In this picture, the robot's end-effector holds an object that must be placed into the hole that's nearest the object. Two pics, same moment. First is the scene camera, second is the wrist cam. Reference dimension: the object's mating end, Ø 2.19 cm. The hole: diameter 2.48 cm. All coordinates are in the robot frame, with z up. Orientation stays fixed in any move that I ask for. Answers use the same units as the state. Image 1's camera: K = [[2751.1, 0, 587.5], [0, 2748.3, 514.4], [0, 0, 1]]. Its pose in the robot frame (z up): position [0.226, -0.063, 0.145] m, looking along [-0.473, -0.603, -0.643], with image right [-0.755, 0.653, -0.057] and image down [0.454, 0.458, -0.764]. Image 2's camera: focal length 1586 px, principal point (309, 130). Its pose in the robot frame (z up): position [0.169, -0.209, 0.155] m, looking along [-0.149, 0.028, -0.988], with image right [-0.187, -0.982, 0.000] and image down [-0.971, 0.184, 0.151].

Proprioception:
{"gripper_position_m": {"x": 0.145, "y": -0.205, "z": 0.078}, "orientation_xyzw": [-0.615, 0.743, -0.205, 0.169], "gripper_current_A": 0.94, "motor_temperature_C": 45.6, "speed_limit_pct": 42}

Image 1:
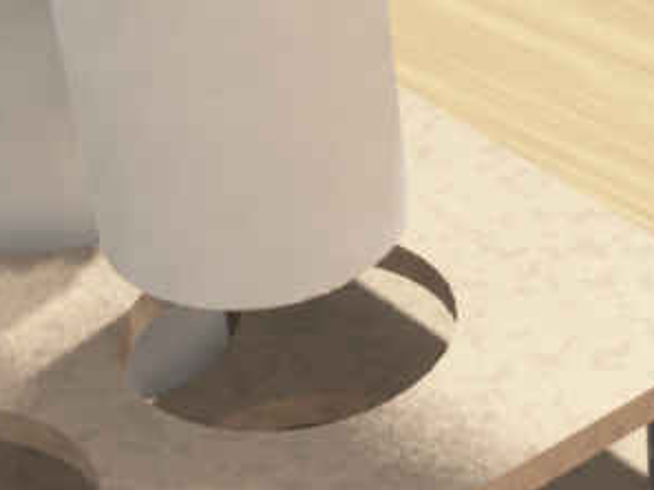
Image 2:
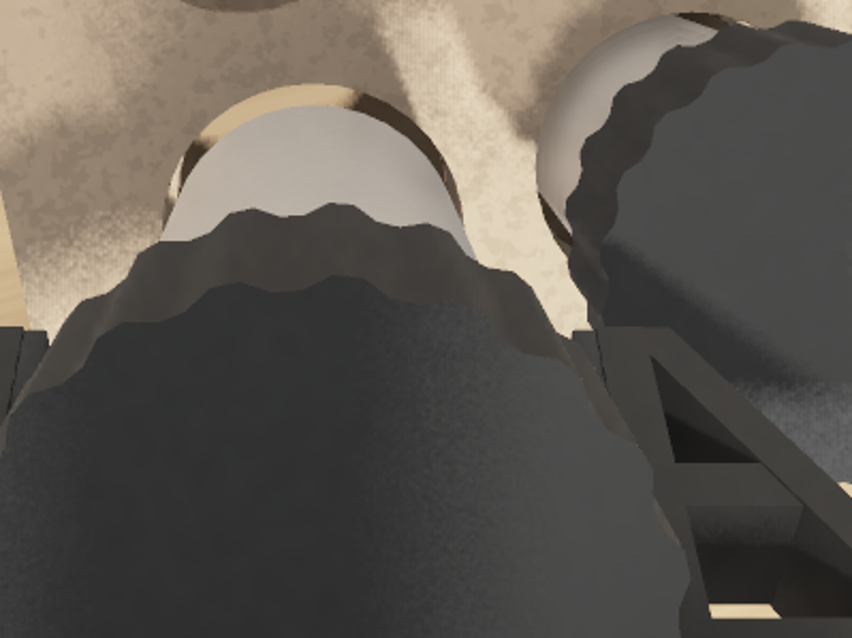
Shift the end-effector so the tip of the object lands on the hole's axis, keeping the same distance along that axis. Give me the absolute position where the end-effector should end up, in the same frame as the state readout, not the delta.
{"x": 0.144, "y": -0.205, "z": 0.078}
